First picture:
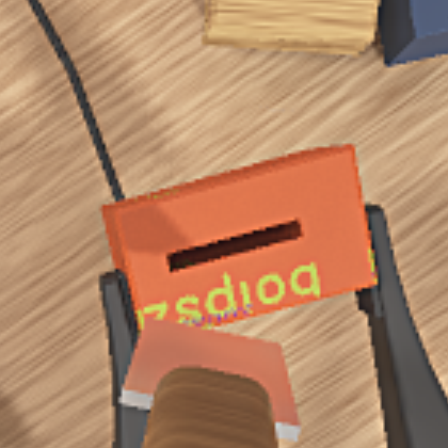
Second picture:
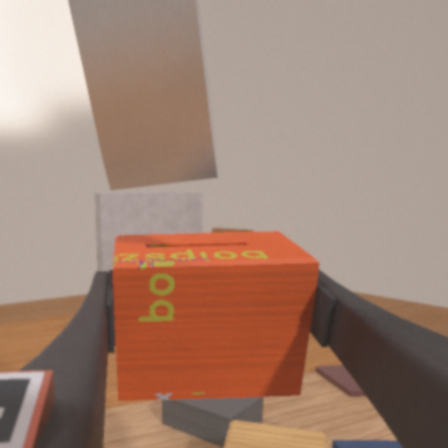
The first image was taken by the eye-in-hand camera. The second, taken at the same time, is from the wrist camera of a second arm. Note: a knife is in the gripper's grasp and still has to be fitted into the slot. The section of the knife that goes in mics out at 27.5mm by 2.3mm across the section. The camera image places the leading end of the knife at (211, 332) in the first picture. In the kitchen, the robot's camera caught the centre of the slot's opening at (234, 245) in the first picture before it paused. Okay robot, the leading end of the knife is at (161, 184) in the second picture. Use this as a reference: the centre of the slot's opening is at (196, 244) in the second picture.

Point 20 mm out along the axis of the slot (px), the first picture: (252, 251)
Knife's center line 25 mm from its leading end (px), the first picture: (210, 359)
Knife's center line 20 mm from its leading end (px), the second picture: (146, 93)
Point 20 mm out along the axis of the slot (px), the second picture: (199, 171)
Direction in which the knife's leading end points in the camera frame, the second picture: [0.20, 0.89, 0.40]
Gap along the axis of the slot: 18.8 mm
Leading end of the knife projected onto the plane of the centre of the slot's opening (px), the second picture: (161, 259)
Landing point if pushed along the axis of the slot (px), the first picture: (197, 321)
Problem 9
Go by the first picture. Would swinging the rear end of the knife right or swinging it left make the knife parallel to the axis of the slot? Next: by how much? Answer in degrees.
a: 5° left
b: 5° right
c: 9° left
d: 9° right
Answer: d
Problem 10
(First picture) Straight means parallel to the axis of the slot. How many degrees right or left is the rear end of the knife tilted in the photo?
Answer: 9° left.
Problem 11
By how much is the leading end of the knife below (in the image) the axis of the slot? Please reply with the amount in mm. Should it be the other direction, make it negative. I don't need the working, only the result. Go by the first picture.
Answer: 16.3
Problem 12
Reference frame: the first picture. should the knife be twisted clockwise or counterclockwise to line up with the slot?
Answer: counterclockwise
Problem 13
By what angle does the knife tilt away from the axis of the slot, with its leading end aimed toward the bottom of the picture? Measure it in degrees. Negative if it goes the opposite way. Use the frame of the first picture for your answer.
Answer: -4
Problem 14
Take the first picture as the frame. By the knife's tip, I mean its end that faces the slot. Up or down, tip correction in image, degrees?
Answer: Down 4°
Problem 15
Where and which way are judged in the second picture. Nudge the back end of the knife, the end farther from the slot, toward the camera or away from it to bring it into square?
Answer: Away from it
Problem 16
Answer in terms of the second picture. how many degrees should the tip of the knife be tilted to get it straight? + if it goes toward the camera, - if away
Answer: +3°
